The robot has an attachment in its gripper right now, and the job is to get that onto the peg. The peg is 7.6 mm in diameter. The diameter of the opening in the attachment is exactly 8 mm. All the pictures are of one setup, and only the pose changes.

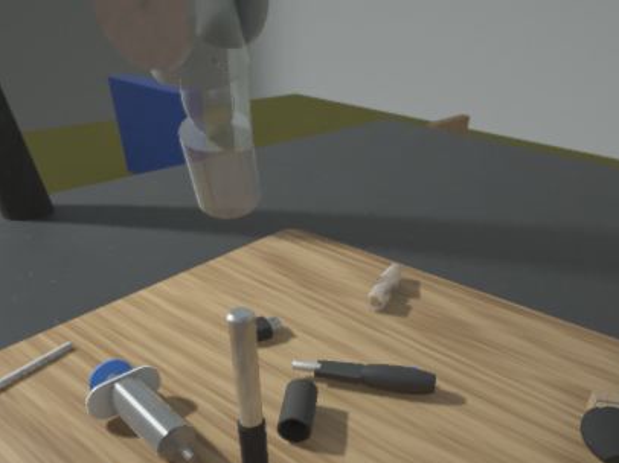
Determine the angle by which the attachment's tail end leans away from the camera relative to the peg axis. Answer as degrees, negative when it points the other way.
-20.7

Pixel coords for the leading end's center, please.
x=230, y=198

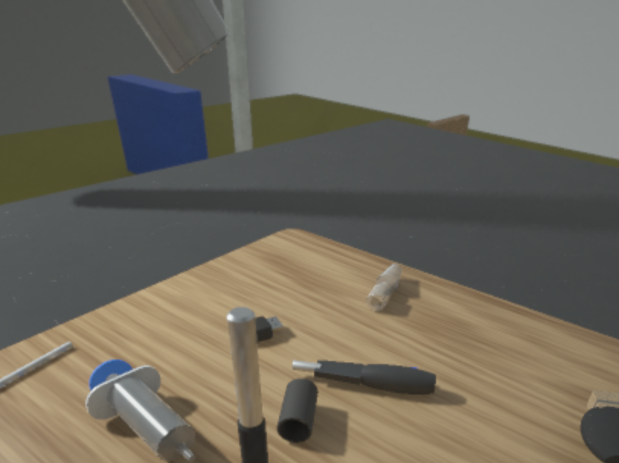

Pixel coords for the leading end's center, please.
x=201, y=53

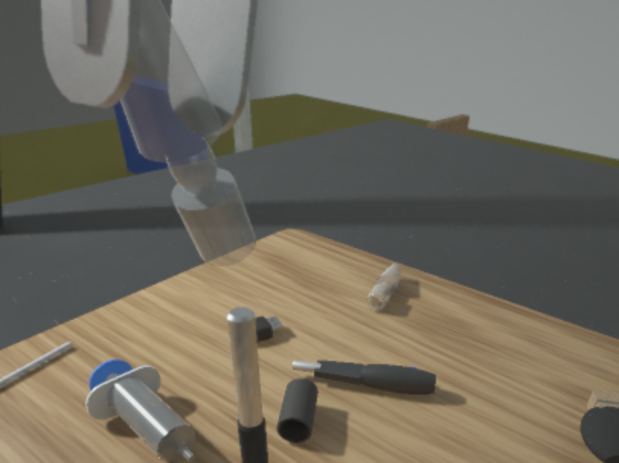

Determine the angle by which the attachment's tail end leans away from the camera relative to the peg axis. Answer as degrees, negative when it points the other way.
-17.1

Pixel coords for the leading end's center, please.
x=228, y=246

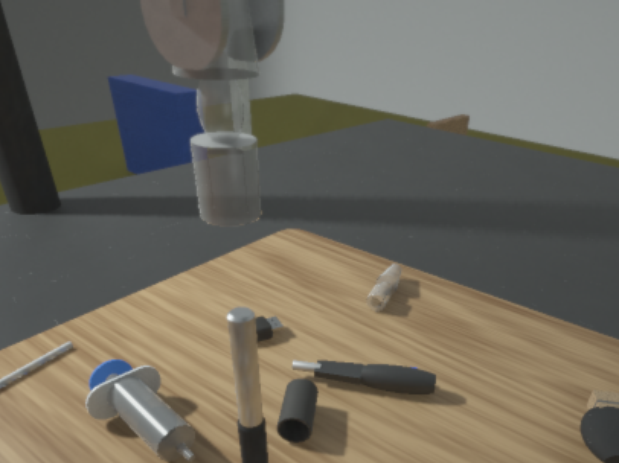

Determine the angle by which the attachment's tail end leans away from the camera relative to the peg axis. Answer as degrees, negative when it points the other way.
0.0

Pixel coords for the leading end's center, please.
x=231, y=215

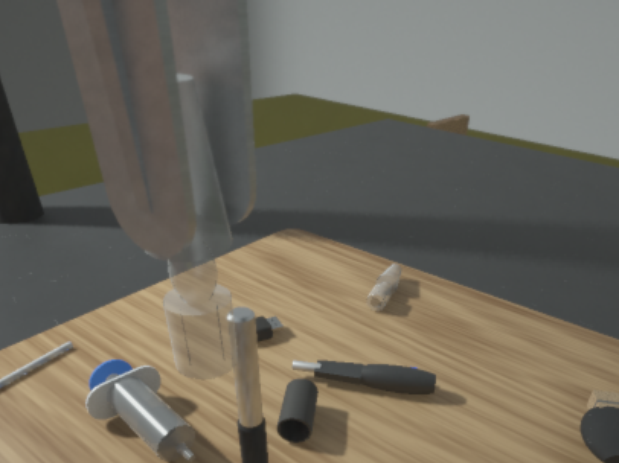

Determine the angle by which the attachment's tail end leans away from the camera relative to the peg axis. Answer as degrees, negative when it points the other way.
0.0

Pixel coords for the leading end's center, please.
x=207, y=361

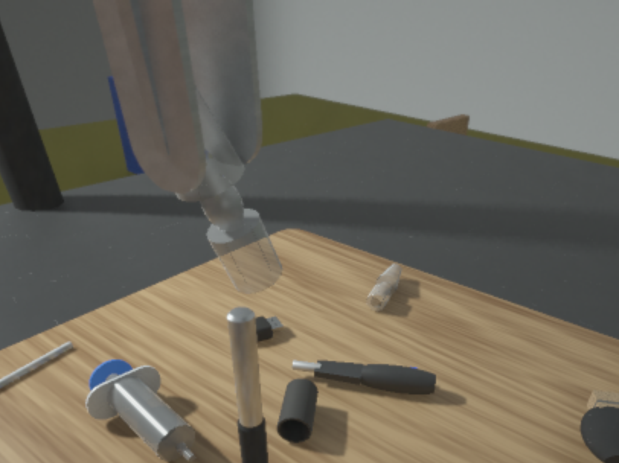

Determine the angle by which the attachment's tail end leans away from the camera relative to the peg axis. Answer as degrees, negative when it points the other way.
-7.9

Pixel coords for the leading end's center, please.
x=258, y=276

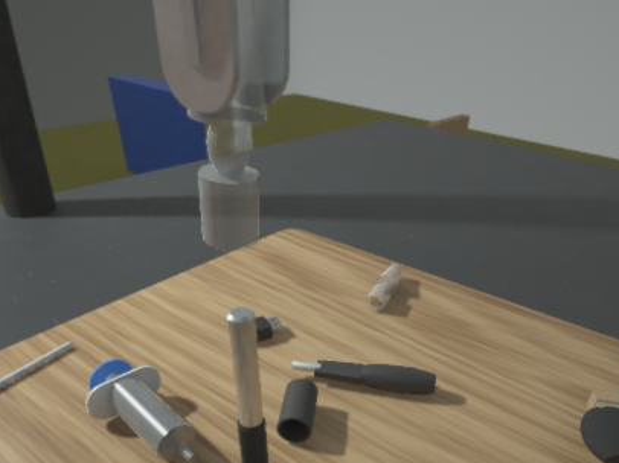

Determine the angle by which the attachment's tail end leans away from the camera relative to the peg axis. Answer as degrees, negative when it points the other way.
-3.3

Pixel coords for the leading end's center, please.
x=231, y=238

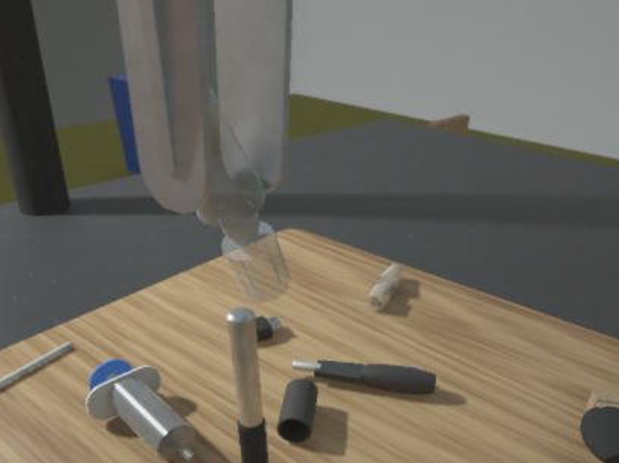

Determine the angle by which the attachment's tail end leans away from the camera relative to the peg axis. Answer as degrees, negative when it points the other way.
-18.4

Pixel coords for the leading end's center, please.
x=266, y=283
